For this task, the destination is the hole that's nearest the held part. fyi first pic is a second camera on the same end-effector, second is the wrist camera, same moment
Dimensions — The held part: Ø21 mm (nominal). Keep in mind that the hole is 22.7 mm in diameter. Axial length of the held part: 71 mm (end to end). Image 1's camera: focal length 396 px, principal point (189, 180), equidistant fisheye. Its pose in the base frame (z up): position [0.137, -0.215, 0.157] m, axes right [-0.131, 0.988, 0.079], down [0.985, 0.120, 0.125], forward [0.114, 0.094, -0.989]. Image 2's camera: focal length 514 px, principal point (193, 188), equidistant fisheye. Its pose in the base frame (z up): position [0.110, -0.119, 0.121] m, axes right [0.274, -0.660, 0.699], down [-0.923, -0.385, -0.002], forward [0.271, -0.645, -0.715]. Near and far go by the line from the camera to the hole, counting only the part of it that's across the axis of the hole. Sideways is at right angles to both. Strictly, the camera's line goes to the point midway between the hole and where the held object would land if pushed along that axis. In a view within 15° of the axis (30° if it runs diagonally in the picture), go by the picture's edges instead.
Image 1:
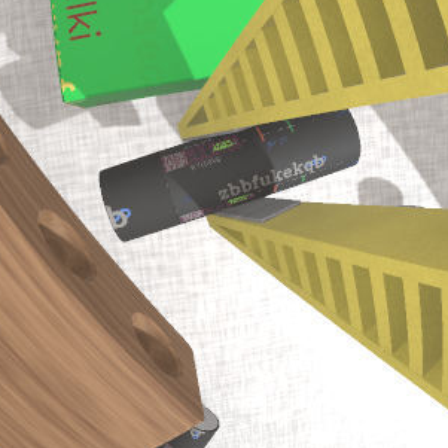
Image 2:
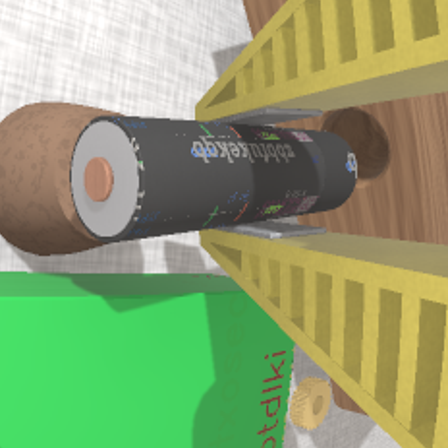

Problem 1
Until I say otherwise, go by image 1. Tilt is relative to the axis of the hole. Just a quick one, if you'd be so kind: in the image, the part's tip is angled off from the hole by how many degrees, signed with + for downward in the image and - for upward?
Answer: -20°

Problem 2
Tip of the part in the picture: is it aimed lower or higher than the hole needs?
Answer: higher

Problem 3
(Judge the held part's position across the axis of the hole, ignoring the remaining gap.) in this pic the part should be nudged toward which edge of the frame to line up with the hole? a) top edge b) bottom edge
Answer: b
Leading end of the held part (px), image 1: (111, 206)
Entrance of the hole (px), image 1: (68, 244)
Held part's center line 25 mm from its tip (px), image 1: (197, 178)
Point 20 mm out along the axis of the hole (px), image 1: (121, 202)
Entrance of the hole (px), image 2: (351, 147)
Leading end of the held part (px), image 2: (322, 171)
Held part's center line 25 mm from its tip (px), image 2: (267, 173)
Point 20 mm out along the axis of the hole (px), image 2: (318, 172)
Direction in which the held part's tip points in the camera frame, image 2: [0.70, -0.04, 0.71]
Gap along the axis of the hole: 17.0 mm
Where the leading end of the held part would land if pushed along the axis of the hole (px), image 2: (350, 150)
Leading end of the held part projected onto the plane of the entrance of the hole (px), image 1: (66, 242)

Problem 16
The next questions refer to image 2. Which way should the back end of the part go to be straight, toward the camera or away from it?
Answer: Away from the camera, by 11°.

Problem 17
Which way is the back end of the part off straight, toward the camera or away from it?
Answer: Toward the camera, by 11°.
